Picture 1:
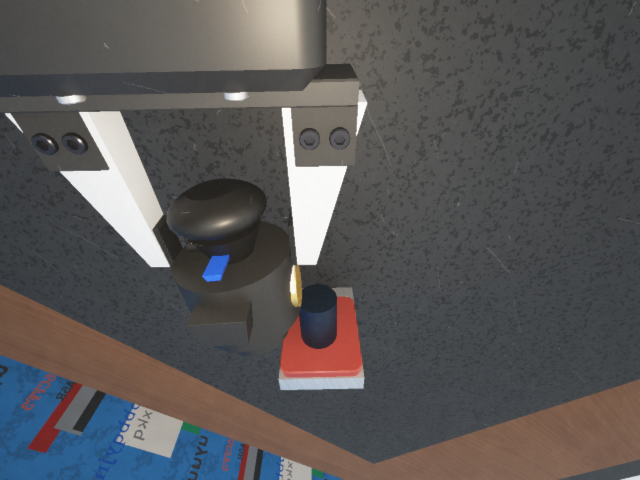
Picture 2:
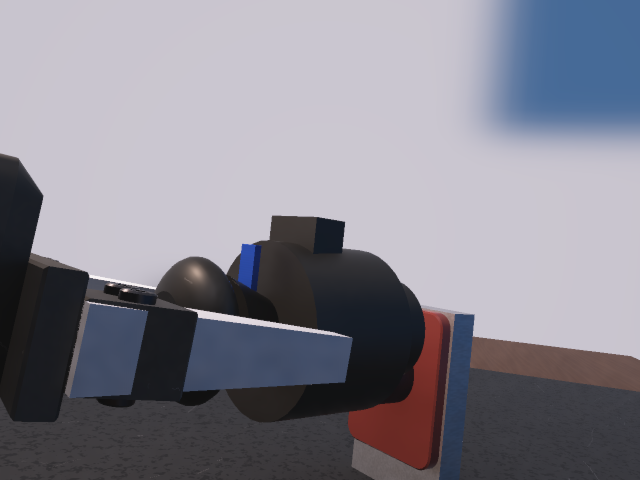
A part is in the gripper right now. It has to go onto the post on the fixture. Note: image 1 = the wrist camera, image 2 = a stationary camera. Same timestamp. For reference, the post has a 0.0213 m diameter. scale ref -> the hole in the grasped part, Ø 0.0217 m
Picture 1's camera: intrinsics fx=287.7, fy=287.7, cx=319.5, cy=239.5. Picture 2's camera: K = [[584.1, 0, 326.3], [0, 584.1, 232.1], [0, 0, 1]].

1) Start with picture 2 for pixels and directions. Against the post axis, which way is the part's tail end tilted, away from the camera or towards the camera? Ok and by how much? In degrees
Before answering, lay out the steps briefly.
If it were straight, the part would be seen about 47° from end-on
It's seen about 43° from end-on
Its tail end leans 47 - 43 = 4° towards the camera, so its leading end points away from the camera
Final answer: towards, 4 degrees

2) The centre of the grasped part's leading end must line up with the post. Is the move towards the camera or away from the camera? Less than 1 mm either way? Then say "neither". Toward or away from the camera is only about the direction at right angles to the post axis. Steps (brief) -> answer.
Picture 2: leading end at (387, 328), post at (329, 376)
Picture 1: leading end at (258, 329), post at (317, 297)
Let g be the gap along the axis, d the offset away from picture 2's camera, and s the offset downward in picture 2
s ≈ -14.6 mm
In picture 2 it looks -18.3 mm out along the axis: 0.8 g + 0.61 d + 0.03 s = -18.3
In picture 1 it looks -28.5 mm across the axis (right is positive): 0.99 d - 0.17 s = -28.5
Solving: g = 1.5 mm, d = -31.3 mm
Final answer: away
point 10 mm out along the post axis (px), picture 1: (316, 284)
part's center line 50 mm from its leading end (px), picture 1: (230, 243)
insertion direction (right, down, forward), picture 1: [0.03, 0.82, 0.57]
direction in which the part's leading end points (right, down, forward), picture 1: [0.10, 0.82, 0.56]
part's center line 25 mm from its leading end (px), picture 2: (325, 328)
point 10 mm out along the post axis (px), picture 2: (305, 377)
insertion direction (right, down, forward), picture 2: [0.80, 0.10, 0.59]
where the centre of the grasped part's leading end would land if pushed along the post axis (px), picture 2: (391, 328)
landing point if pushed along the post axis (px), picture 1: (259, 331)

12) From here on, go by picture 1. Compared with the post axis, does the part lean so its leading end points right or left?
right

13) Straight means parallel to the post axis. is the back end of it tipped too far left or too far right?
left
